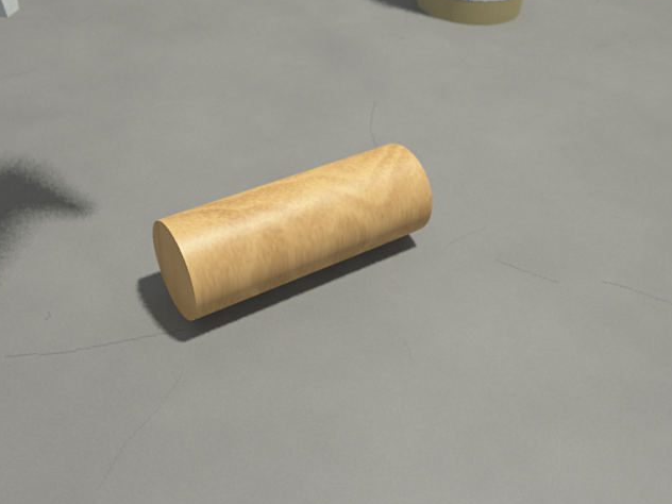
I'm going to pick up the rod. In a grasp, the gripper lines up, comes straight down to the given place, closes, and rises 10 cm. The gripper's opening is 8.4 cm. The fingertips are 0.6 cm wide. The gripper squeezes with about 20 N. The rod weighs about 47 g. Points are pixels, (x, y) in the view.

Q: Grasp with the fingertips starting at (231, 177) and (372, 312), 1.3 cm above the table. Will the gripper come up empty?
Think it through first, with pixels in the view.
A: Way in: clear.
The fingers overlap it by 2.1 cm from their tips.
Width at the pads: 3.2 cm
Once gripped, the pads press on it head-on.
Weight: about 47 g
Center of mass: (296, 225), 0.2 cm horizontally from the middle of where it's gripped
The pads can hold that.
Answer: No.
